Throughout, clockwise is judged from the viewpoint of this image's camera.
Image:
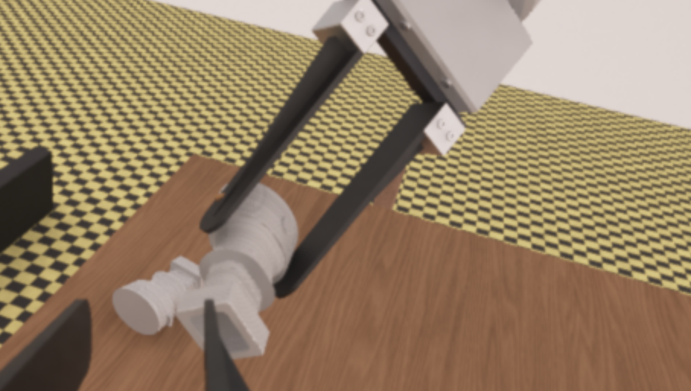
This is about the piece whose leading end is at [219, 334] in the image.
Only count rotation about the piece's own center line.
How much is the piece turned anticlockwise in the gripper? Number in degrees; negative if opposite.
-14
